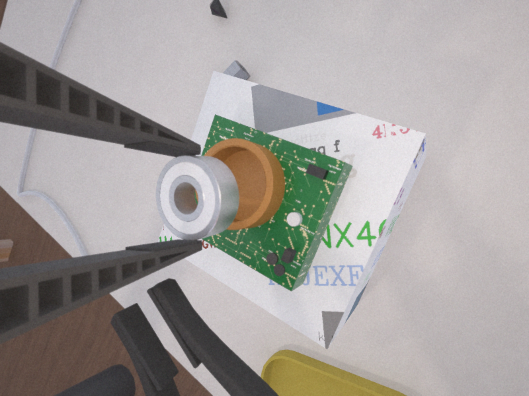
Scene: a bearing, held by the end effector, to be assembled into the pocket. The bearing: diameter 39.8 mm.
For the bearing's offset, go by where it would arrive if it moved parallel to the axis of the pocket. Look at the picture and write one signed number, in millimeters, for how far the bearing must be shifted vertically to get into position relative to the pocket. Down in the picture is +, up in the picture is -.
-7 mm

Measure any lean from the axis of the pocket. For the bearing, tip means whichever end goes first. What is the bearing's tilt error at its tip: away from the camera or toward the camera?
The tip is off by 2° toward the camera.

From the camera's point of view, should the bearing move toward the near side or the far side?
Toward the near side.

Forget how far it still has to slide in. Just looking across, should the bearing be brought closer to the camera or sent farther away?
closer

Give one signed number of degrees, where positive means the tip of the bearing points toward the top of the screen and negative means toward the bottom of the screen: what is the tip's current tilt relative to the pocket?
6

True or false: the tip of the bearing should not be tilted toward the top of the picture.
True

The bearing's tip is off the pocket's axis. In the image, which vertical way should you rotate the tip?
Down
